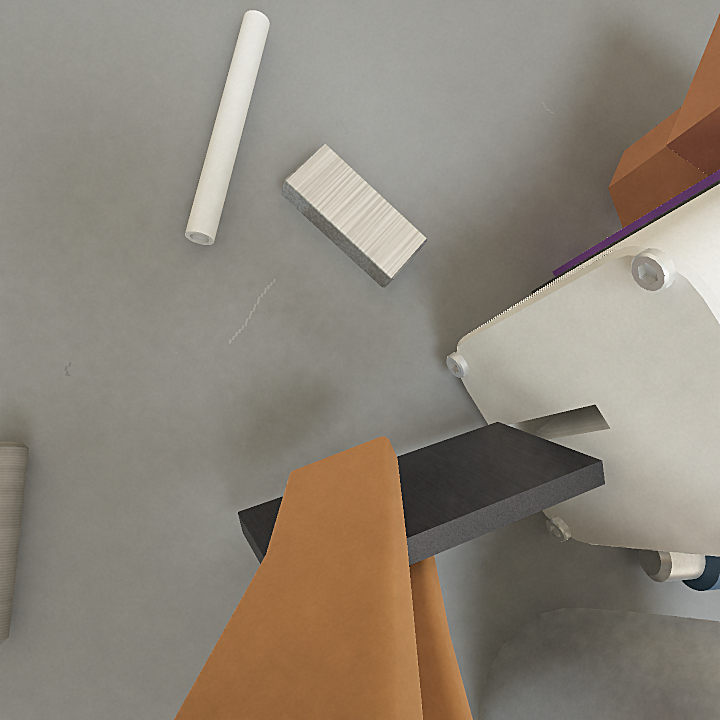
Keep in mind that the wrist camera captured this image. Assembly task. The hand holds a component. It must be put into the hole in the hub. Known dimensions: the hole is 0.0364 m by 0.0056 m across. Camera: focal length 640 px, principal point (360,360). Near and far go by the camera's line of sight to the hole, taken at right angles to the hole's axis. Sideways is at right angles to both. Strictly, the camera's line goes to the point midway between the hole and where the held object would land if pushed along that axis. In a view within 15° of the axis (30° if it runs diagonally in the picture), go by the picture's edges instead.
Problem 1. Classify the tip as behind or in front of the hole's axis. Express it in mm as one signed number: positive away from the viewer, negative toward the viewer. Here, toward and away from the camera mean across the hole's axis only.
+2

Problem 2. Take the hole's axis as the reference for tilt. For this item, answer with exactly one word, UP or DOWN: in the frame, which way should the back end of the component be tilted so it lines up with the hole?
DOWN

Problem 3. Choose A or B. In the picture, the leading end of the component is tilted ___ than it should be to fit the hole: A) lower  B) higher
A

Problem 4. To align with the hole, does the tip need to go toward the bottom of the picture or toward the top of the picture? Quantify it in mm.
3 mm up

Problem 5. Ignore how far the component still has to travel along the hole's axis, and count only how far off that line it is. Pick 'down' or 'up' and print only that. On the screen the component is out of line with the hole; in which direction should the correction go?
up

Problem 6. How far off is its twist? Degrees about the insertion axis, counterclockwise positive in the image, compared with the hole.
-20

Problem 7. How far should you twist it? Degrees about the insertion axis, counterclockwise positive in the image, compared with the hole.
+20

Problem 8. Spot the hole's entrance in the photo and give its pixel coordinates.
(551,426)

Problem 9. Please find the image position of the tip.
(546,449)

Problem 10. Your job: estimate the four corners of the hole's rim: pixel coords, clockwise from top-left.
(505,425), (595,404), (610,428), (517,444)

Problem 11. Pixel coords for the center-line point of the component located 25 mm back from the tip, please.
(450,485)

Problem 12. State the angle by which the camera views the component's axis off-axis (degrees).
57

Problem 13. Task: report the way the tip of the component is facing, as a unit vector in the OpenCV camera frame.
[0.90, -0.26, 0.34]

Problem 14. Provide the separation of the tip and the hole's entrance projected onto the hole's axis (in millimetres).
3

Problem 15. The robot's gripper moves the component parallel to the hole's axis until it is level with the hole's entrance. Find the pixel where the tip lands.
(557,441)

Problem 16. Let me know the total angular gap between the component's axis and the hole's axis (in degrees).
14
